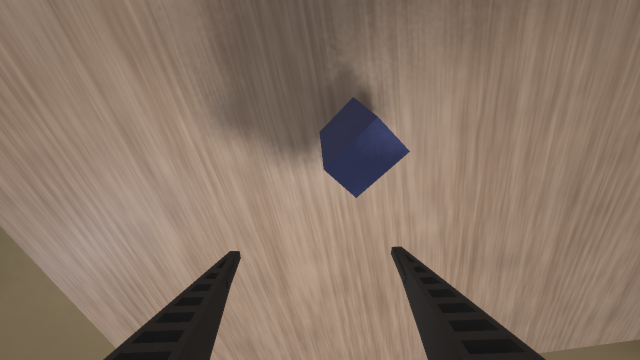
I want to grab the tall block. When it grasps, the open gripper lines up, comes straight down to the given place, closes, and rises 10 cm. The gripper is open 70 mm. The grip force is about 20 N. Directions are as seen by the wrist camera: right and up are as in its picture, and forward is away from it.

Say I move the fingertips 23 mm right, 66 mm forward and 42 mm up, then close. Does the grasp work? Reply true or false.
false
